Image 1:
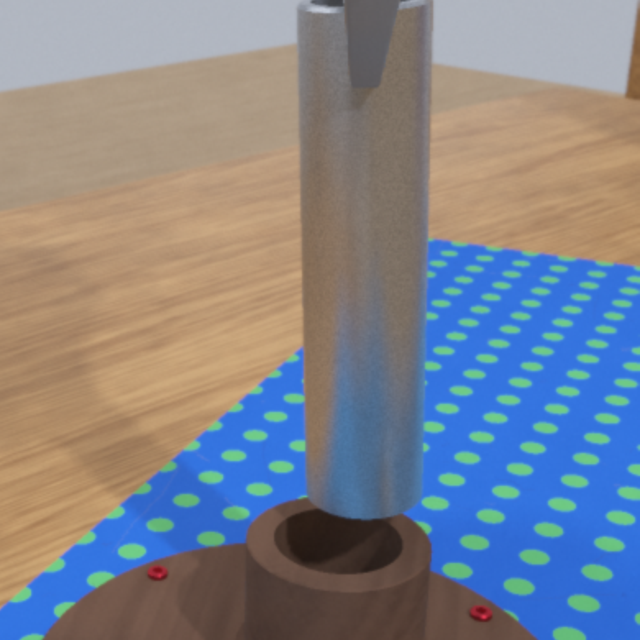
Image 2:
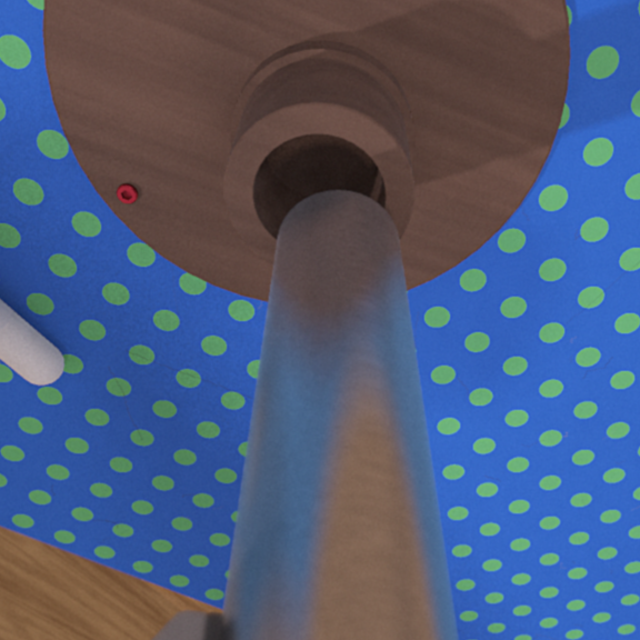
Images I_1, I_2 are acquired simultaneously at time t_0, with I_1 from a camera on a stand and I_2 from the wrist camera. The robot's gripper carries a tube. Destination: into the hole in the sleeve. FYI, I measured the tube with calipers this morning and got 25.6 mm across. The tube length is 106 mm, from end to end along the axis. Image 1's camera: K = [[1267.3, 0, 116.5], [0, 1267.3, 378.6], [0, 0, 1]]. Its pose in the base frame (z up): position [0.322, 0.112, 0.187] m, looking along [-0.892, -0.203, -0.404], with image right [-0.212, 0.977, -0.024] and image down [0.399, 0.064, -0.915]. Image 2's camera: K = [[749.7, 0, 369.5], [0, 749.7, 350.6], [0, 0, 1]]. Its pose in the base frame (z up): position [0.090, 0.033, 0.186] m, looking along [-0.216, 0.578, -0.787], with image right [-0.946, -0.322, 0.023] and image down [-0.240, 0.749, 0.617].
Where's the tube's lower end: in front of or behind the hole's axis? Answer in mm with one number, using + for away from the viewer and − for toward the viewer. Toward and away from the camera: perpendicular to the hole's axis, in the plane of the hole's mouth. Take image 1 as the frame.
5.8
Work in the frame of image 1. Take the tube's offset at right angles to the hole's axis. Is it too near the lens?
No
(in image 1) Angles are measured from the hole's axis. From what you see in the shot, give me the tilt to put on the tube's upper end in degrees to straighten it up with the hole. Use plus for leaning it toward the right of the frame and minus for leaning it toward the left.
3.0°
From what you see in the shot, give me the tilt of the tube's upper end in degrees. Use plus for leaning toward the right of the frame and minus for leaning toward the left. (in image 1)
-3.0°
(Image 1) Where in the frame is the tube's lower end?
(363, 490)
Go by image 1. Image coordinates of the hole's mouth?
(338, 539)
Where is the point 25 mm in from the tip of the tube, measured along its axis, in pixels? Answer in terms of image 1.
(363, 388)
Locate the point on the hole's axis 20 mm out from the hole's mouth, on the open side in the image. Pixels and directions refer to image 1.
(342, 460)
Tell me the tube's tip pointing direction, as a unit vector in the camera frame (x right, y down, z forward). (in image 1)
[0.08, 0.91, 0.40]
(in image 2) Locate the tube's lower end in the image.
(338, 247)
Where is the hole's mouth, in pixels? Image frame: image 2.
(319, 197)
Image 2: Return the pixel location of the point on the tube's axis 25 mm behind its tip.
(338, 311)
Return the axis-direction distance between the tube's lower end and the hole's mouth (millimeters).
9.8
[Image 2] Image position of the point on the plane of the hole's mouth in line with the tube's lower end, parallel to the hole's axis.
(339, 224)
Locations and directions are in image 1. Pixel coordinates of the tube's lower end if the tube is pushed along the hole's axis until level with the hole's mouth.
(361, 528)
